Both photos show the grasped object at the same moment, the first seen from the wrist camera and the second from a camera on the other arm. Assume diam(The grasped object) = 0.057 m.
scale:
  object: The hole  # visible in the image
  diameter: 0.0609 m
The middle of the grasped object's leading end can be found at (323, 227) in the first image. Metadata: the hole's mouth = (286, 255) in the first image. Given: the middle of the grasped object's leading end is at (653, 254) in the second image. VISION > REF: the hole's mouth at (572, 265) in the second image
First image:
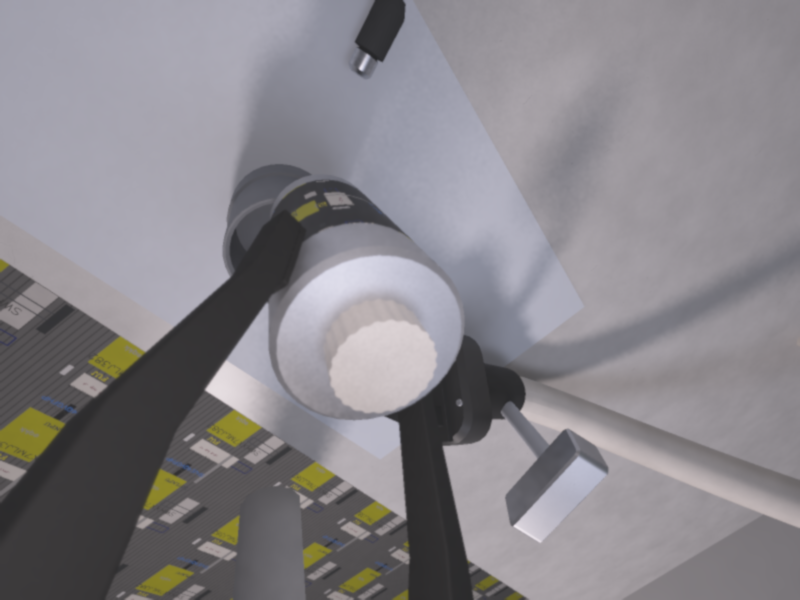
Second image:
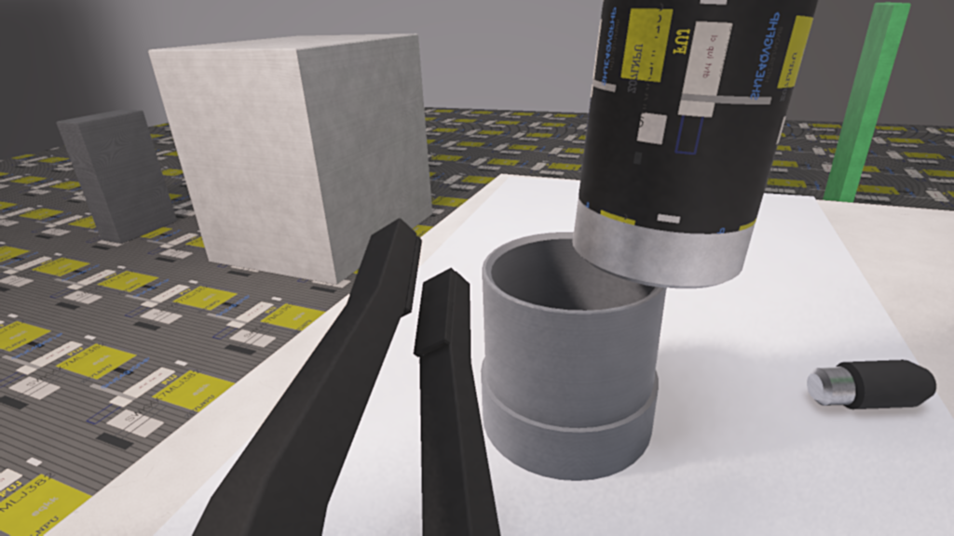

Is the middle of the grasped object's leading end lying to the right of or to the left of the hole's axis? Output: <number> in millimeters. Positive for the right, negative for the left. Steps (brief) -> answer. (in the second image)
Leading end at (653, 254), hole at (572, 265)
Gap along the axis ≈ 7.5 mm
Pushed straight in, it lands at (651, 273)
Its miss has a component of 79.0 px to the right
Scale that way ≈ 2.83 px/mm
Offset = 79.0 / 2.83 = 27.9 mm
Answer: 27.9
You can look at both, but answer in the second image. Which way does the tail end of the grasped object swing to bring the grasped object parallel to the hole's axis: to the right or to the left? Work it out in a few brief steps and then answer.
Leading end at (653, 254)
50 mm back along its center line: (682, 107)
If it were straight, that would be at (671, 108)
The difference has a component of 12.1 px to the right
At about 3.41 px/mm, that's 12.1 / 3.41 = 3.5 mm
Its tail end leans asin(3.5 / 50) = 4° that way, so its leading end points to the left
Answer: left
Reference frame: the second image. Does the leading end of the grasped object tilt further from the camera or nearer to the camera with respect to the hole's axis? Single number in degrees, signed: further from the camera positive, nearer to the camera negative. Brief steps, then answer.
If it were straight, the grasped object would be seen about 66° from end-on
It's seen about 69° from end-on
Its tail end leans 69 - 66 = 3° further from the camera, so its leading end points nearer to the camera
Answer: -3
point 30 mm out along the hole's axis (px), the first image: (288, 279)
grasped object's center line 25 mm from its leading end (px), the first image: (328, 240)
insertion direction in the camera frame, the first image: [-0.26, -0.50, 0.83]
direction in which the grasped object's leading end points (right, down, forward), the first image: [-0.28, -0.42, 0.86]
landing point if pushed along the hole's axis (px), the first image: (321, 222)
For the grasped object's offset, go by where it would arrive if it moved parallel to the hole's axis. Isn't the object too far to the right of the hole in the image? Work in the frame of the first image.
Yes
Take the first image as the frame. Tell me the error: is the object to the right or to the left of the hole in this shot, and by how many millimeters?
To the right, 22.4 millimeters
